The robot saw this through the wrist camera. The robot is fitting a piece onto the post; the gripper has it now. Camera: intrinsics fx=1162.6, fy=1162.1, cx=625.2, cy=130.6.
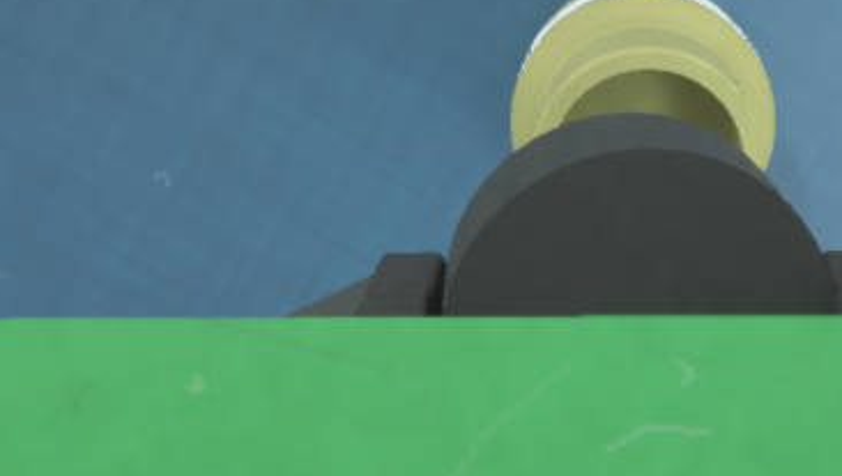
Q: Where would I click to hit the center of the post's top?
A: [647, 164]
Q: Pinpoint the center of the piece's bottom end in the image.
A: [625, 284]
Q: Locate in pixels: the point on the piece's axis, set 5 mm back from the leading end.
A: [630, 303]
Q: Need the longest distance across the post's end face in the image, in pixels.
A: 225 px
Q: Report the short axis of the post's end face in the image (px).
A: 216 px
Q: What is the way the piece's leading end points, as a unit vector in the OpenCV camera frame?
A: [-0.12, -0.25, 0.96]
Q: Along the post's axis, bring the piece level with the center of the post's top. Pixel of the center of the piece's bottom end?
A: [621, 180]
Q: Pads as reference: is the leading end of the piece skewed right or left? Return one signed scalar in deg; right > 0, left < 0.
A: -7
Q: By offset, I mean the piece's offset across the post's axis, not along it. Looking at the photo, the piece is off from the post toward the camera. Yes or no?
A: No
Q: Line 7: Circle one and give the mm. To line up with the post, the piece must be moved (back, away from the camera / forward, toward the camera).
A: Forward, toward the camera, 2.1 mm
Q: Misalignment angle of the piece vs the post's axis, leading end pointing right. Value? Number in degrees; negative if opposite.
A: -6
